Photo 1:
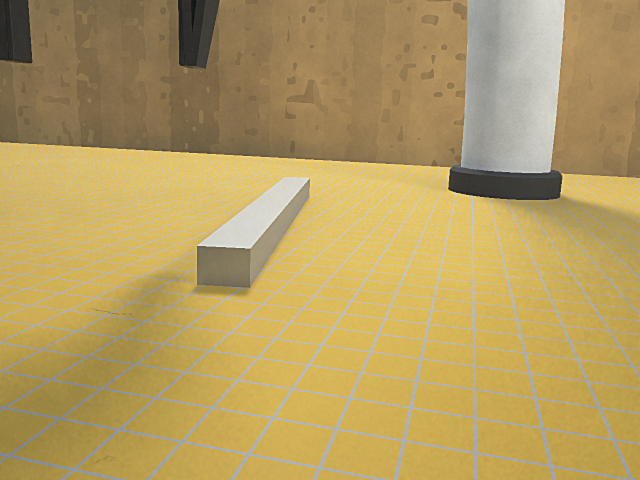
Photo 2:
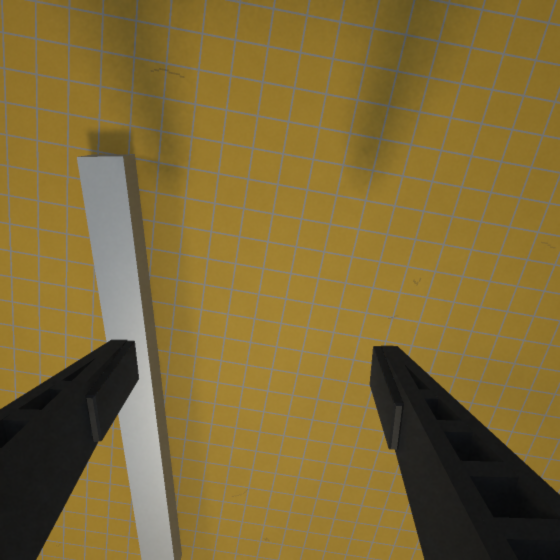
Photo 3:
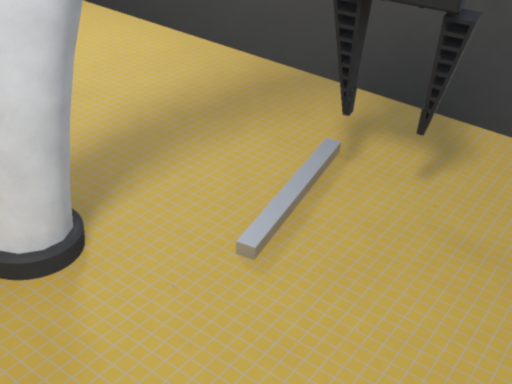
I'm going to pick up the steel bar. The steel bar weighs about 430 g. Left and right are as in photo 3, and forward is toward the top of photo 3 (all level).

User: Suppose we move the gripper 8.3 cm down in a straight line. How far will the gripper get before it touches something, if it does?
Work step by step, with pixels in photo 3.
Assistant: Path of the gripper's tip: (383, 122) to (370, 193)
Height above the table: 7.5 cm to -0.8 cm
After 7.5 cm, a finger hits the table at (401, 199).
Answer: About 7.5 cm
